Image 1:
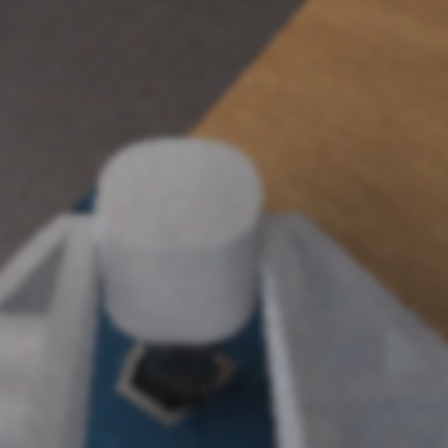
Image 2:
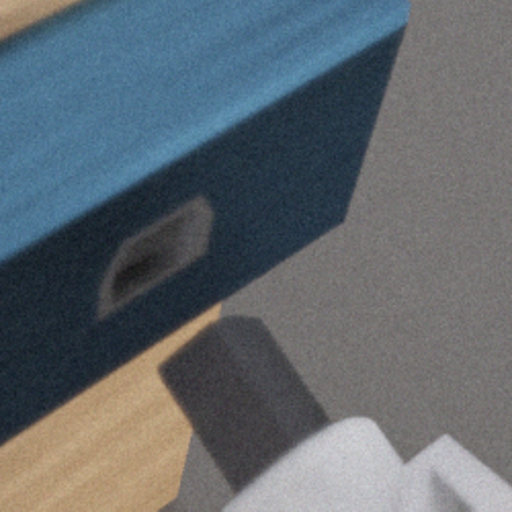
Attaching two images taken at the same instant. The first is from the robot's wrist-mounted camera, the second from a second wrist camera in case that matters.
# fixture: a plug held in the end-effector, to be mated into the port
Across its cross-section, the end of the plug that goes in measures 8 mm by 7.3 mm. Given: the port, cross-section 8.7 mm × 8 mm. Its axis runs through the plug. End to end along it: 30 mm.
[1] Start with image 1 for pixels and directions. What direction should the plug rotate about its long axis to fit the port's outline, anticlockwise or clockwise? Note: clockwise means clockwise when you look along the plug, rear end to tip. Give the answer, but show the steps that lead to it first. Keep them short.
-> Across its tip, its midline runs from (143, 344) to (218, 343)
Matched to the port, that would run from (151, 323) to (210, 364)
So it's rolled about 39° anticlockwise
So: Clockwise
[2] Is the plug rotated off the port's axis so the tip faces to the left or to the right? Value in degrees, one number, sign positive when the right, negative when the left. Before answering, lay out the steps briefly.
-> Tip at (180, 343)
20 mm back along its center line: (180, 250)
If it were straight, that would be at (155, 253)
The difference has a component of 24.8 px to the right
At about 10.93 px/mm, that's 24.8 / 10.93 = 2.3 mm
Its rear end leans asin(2.3 / 20) = 7° that way, so its tip points to the left
So: -7
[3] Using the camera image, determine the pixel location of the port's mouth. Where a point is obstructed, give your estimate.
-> (171, 374)
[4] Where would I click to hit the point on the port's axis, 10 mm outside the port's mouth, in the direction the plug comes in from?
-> (159, 337)
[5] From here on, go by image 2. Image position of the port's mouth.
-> (157, 253)
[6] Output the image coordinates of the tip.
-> (202, 345)
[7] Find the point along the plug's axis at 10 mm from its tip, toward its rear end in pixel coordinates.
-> (273, 452)
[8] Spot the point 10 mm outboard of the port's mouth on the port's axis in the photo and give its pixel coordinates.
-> (235, 344)
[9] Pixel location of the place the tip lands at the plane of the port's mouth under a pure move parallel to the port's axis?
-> (139, 271)
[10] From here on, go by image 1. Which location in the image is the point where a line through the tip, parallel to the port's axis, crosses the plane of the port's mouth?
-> (189, 373)
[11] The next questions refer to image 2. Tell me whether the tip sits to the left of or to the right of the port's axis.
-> Left
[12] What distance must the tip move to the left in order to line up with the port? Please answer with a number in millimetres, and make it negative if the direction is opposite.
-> -2.0
